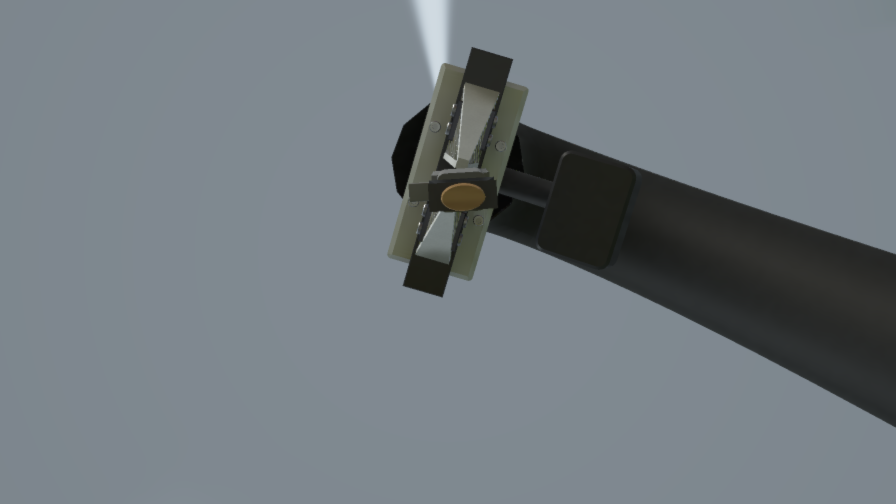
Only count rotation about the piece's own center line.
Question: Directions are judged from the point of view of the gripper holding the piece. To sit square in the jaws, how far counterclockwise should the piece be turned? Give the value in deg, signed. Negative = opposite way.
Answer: +20
